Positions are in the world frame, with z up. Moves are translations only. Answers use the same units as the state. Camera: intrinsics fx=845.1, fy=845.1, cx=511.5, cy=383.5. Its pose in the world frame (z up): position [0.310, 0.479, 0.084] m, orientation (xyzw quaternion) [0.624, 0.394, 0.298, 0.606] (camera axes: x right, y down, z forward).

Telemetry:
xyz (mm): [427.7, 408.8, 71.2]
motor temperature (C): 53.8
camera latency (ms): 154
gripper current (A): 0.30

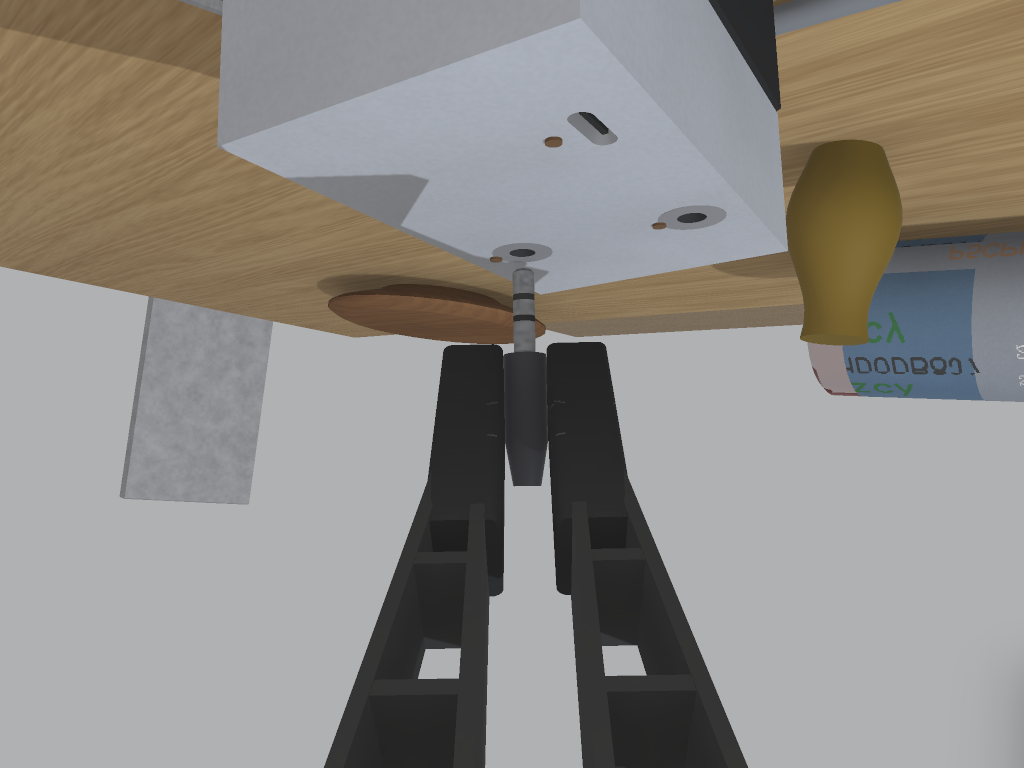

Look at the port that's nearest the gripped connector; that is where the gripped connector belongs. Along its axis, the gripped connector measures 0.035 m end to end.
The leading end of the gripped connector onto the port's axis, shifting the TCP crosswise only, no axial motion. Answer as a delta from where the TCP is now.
[-4.0, 2.2, -0.3]
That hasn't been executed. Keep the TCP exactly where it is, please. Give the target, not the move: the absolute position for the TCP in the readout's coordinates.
[427.7, 408.8, 71.2]
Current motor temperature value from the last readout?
53.8 C
